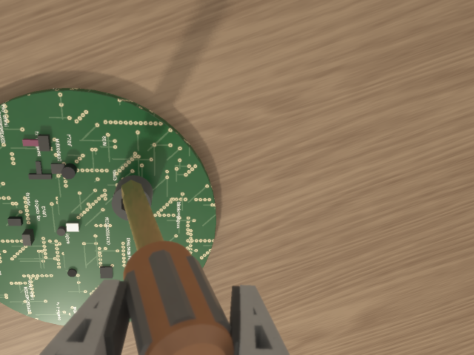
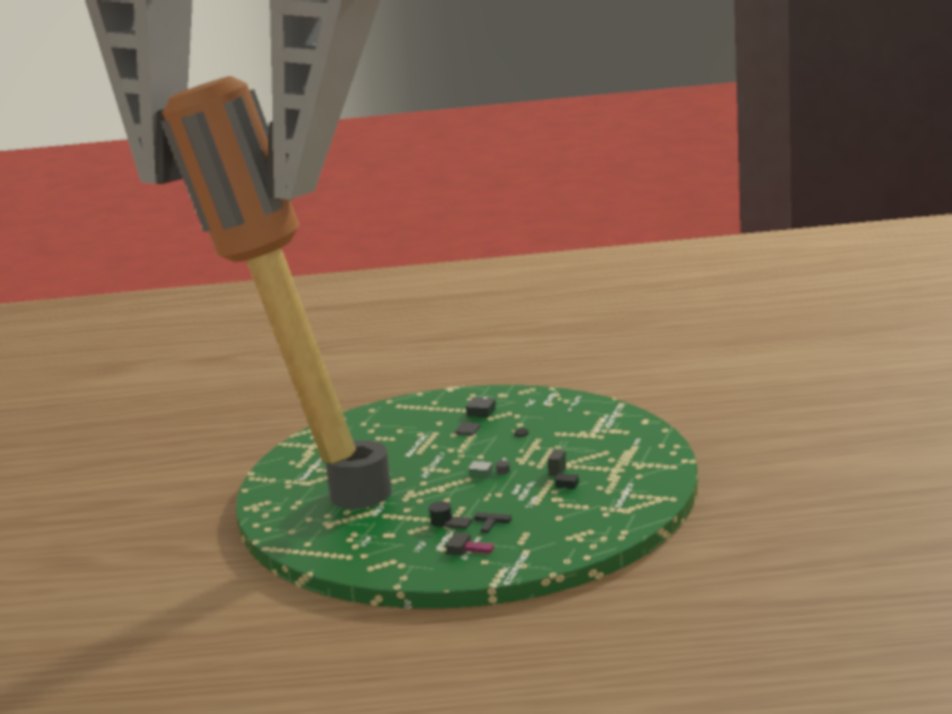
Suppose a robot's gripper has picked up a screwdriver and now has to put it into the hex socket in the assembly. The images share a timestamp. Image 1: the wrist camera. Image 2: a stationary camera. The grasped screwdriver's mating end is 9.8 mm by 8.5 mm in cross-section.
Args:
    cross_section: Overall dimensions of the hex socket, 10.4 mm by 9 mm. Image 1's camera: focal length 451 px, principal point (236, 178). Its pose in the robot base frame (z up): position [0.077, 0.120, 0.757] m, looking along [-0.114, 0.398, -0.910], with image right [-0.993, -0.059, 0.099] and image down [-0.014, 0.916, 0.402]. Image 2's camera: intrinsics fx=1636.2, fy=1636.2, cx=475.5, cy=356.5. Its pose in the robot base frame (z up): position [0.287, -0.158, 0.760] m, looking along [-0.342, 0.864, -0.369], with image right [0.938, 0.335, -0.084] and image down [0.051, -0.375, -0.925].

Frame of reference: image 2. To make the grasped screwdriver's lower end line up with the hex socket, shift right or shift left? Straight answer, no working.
right
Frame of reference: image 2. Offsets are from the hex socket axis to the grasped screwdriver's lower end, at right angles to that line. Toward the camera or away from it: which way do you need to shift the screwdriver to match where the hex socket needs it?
Away
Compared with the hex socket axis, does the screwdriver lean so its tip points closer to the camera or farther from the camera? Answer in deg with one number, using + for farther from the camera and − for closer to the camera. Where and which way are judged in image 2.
-7
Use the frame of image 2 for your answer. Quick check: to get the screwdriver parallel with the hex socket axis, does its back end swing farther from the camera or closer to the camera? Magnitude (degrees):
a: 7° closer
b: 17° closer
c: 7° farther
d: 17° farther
a
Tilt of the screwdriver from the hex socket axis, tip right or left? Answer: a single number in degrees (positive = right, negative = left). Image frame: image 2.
13
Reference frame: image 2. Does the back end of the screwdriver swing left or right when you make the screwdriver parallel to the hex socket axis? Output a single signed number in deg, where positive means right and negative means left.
13
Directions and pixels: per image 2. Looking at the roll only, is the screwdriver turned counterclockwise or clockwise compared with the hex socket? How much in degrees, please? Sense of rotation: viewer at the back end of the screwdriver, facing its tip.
0°
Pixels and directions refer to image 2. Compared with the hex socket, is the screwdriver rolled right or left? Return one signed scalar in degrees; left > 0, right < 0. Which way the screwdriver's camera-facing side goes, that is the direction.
0
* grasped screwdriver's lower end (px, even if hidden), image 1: (131, 189)
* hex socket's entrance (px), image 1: (131, 204)
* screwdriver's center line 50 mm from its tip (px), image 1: (151, 248)
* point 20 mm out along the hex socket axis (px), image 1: (126, 225)
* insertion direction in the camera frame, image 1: [-0.10, -0.40, 0.91]
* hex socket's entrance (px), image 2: (355, 453)
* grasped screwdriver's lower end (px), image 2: (339, 457)
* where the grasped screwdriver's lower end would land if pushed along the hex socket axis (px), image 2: (341, 467)
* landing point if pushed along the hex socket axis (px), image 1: (131, 186)
